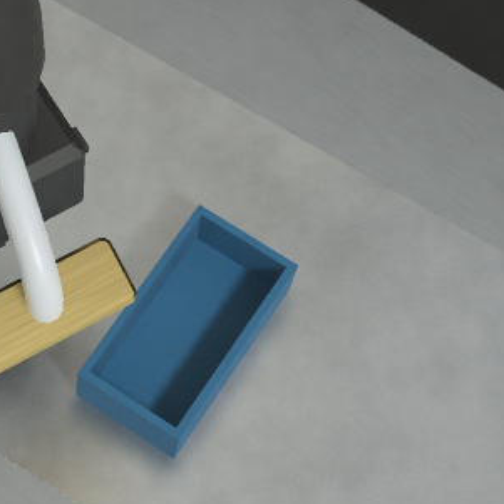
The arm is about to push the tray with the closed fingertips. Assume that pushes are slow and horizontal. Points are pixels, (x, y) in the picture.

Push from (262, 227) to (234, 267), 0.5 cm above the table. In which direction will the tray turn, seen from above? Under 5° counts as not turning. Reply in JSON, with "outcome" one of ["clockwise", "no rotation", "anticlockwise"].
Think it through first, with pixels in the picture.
In the picture, it goes mostly down.
The center of mass is at (186, 332). Projected to the push's height, it's at (185, 337).
The push's line passes through the center of mass.
Pushing down, through the center of mass, slides it with almost no turn.
Answer: {"outcome": "no rotation"}
